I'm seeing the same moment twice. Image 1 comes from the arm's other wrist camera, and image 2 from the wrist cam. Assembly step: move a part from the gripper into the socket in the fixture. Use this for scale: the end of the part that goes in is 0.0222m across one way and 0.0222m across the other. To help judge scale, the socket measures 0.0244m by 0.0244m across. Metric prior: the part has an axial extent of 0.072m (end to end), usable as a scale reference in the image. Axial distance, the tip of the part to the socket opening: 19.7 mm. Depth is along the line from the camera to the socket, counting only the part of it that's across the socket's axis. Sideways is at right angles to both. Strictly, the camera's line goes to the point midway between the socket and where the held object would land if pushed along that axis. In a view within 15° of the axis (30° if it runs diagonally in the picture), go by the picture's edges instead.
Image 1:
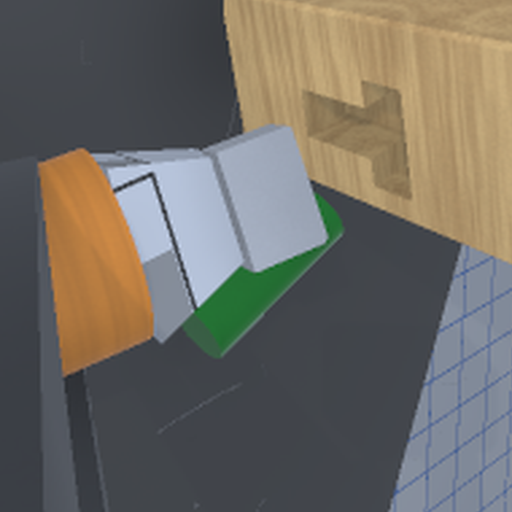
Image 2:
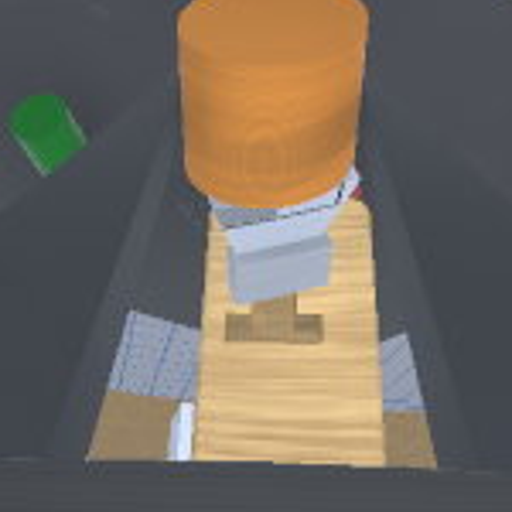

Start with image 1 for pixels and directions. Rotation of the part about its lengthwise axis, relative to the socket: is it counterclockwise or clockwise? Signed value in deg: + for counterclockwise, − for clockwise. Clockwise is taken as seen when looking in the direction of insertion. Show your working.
Across its tip, its midline runs from [262, 123] to [296, 226]
Matched to the socket, that would run from [272, 127] to [286, 220]
So it's rolled about 19° counterclockwise
So: 19

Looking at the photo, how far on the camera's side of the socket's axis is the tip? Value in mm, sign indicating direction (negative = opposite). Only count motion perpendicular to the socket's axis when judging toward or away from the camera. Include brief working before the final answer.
Image 1: tip at [279, 174], socket at [352, 128]
Image 2: tip at [267, 263], socket at [274, 301]
Let g be the gap along the axis, d the offset away from image 1's camera, and s the offset downward in image 1
s ≈ -0.1 mm
In image 1 it looks 16.5 mm out along the axis: 0.75 g + 0.66 d = 16.5
In image 2 it looks -1.7 mm across the axis (right is positive): -0.66 d - 0.75 s = -1.7
Solving: g = 19.6 mm, d = 2.7 mm
So: -2.7

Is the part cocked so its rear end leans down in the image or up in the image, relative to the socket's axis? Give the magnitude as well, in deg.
up, 9 degrees

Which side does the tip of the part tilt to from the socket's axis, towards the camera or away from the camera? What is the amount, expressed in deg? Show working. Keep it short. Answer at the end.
If it were straight, the part would be seen about 54° from end-on
It's seen about 64° from end-on
Its rear end leans 64 - 54 = 10° away from the camera, so its tip points towards the camera
So: towards, 10 degrees
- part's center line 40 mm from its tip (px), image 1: [95, 248]
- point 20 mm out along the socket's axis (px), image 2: [274, 271]
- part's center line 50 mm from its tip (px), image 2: [271, 110]
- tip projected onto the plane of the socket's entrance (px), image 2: [267, 294]
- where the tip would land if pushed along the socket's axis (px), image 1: [344, 133]
